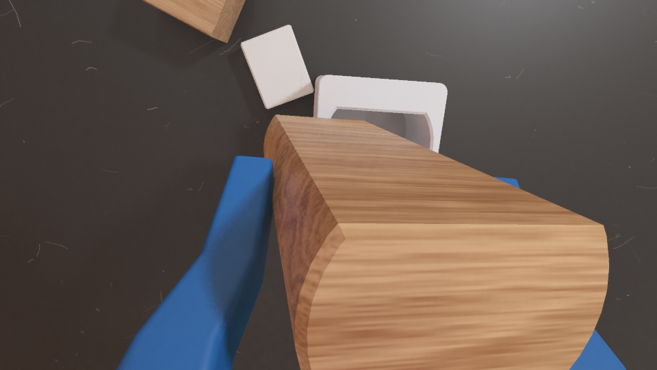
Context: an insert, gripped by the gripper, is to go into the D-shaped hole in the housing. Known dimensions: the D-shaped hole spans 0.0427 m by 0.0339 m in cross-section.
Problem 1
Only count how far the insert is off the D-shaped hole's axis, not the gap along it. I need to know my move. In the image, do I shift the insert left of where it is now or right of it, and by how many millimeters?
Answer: Right of it, 23.9 mm
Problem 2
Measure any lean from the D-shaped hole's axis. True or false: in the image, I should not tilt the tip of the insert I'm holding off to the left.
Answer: True
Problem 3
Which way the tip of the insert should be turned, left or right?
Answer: It should be turned to the right.
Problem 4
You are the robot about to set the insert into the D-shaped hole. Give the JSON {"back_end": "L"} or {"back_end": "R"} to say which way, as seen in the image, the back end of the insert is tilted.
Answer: {"back_end": "R"}
